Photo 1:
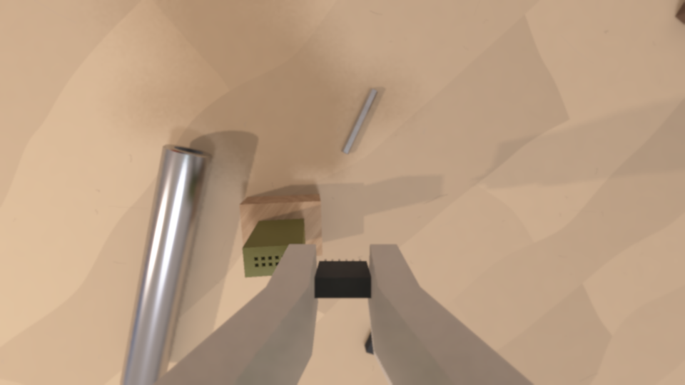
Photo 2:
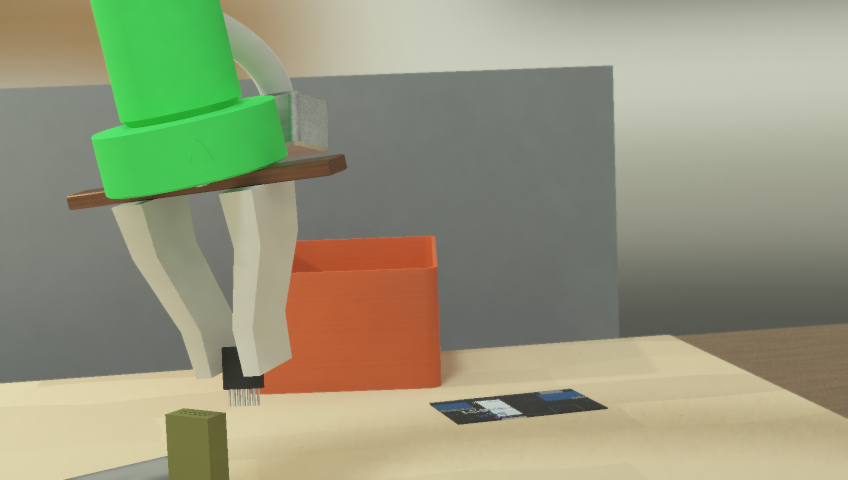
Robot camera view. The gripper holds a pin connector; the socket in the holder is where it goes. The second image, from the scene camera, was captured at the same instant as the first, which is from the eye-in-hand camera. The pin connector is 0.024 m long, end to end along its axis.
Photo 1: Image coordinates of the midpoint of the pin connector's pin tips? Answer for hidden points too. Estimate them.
(342, 263)

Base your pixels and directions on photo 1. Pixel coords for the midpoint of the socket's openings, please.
(273, 261)

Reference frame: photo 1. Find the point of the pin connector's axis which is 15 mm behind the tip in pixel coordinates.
(342, 277)

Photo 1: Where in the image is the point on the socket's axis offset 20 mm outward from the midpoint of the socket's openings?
(265, 289)

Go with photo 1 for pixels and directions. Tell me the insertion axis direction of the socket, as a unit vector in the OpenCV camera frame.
[-0.11, -0.20, 0.97]

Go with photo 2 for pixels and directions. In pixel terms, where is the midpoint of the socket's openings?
(195, 413)

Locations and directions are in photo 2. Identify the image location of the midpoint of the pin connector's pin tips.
(244, 406)

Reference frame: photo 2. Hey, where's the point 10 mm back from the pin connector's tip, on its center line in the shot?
(243, 380)

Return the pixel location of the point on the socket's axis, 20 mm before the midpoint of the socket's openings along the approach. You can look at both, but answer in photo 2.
(192, 365)

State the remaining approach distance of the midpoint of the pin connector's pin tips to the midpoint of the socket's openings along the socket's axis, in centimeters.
0.53 cm

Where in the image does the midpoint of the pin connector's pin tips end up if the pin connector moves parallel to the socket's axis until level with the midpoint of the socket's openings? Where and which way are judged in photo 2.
(245, 419)

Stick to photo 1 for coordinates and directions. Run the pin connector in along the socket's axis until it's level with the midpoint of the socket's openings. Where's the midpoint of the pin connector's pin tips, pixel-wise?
(341, 257)

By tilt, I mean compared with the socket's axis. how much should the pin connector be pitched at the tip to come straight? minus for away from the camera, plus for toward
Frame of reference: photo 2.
-11°

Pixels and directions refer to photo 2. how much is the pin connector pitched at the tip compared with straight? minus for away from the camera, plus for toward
+11°

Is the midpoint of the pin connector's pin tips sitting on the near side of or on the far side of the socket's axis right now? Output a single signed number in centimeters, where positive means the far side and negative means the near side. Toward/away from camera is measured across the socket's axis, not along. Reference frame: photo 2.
-1.64

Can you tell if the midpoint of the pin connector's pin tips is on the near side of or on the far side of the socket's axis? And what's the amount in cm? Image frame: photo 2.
1.64 cm to the near side

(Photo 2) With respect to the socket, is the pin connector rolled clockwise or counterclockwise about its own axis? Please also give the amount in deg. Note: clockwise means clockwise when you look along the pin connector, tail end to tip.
1° clockwise

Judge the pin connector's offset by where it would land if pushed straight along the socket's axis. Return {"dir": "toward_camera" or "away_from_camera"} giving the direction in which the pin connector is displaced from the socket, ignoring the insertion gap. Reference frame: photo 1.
{"dir": "toward_camera"}

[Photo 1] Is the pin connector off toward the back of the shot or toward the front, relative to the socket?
Toward the front

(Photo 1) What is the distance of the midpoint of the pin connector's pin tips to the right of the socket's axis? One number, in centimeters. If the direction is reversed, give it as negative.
2.56

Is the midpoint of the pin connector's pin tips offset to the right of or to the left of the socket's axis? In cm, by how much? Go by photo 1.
2.56 cm right
